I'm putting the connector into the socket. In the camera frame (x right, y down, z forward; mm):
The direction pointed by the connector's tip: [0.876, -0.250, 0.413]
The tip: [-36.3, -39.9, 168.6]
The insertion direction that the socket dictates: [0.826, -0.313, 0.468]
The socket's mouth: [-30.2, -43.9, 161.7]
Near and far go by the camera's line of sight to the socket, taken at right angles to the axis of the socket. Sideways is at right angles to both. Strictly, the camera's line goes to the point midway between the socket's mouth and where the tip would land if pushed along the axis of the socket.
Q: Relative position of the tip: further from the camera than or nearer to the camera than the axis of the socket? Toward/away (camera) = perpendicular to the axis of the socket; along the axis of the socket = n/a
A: further
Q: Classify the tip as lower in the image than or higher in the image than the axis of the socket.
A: lower
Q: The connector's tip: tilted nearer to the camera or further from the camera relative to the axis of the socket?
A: nearer
